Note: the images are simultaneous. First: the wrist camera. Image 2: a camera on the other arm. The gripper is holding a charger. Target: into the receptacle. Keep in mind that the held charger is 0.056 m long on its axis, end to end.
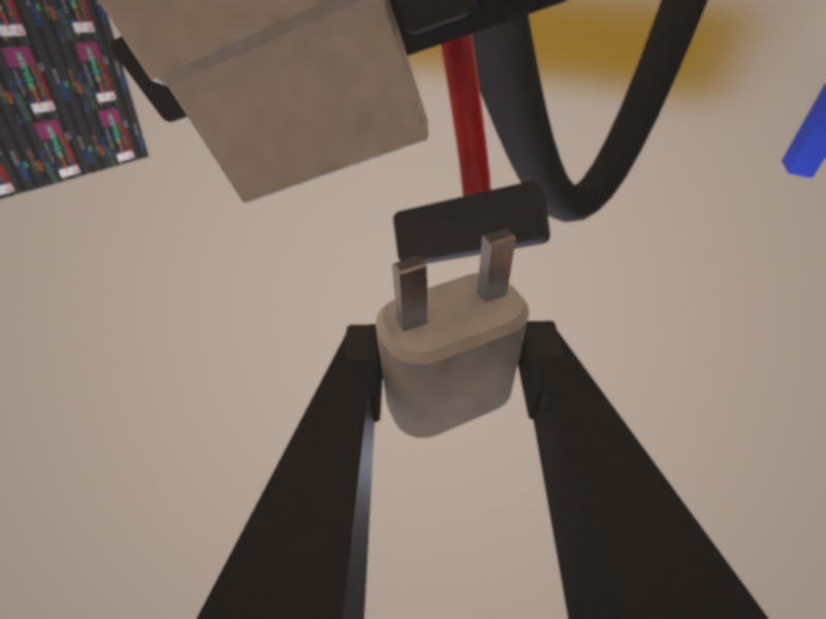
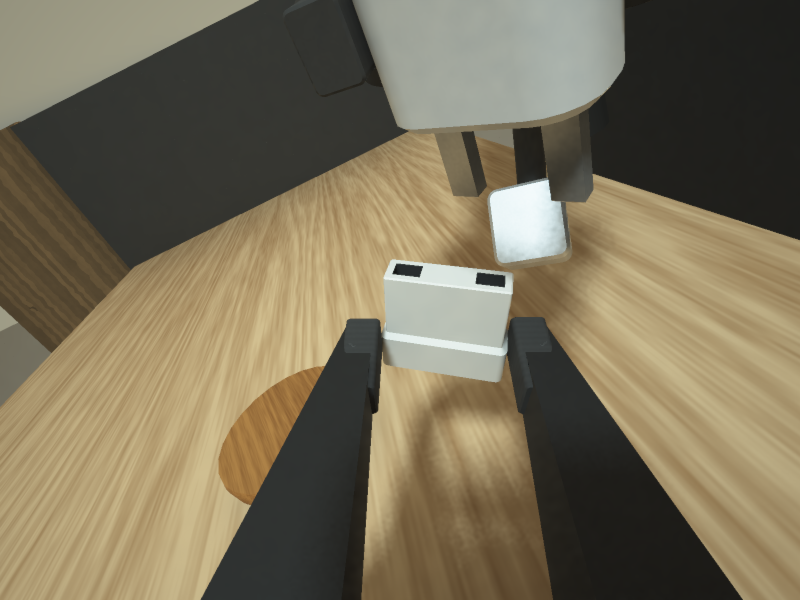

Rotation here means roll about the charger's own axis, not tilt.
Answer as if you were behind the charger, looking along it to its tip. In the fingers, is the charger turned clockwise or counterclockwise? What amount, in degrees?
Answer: clockwise, 24 deg
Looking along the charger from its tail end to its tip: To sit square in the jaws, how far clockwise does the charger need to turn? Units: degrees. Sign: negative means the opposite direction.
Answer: -24
